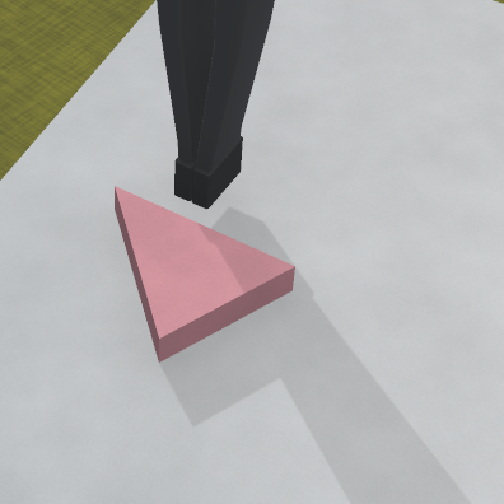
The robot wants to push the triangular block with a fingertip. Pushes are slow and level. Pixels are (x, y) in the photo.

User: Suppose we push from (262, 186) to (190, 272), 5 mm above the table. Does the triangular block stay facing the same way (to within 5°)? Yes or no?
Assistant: Yes
